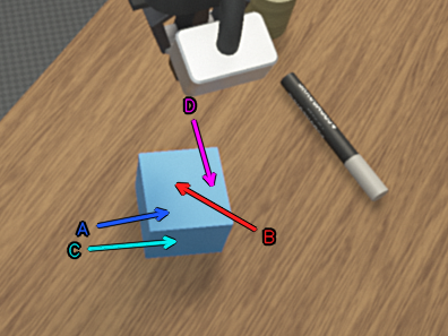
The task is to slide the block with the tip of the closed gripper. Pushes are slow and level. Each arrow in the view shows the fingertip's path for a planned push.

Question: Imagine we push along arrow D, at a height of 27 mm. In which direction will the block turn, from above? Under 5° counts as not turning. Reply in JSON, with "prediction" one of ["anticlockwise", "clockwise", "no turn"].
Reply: {"prediction": "clockwise"}
